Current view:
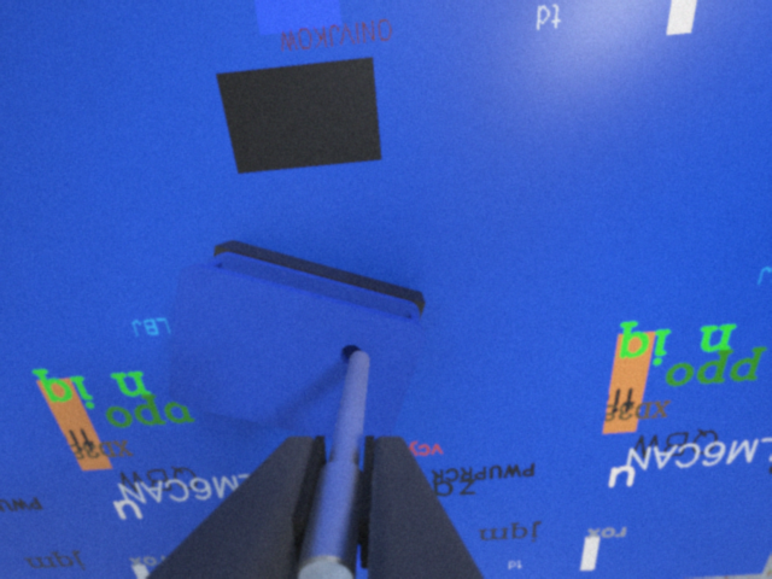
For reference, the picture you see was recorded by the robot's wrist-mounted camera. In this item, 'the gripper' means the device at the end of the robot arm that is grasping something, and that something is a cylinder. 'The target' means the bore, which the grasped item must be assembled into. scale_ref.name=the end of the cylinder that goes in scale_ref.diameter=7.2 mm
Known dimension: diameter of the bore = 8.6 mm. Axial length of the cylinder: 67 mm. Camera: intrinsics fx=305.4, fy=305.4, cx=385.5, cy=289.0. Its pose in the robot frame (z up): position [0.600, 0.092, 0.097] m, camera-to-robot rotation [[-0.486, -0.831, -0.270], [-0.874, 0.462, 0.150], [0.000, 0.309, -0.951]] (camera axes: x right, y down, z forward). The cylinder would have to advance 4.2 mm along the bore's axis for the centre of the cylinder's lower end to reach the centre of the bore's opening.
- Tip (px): (359, 359)
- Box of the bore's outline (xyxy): [340, 344, 362, 364]
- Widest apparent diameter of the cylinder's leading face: 19 px
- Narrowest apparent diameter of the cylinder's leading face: 17 px
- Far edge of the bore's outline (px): (349, 364)
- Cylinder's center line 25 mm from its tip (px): (352, 404)
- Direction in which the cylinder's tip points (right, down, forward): [0.00, -0.31, 0.95]
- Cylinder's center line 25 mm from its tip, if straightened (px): (352, 404)
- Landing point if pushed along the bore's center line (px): (360, 354)

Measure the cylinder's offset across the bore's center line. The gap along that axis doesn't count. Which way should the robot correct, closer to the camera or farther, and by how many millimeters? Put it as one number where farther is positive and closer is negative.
+1 mm

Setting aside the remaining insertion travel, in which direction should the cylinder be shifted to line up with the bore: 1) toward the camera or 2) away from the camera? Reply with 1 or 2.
2

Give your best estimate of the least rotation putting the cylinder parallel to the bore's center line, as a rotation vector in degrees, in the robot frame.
[0, 0, 0]

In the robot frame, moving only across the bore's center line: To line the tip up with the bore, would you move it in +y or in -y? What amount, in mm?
3 mm +y

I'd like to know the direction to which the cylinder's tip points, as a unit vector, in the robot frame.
[0.00, 0.00, -1.00]
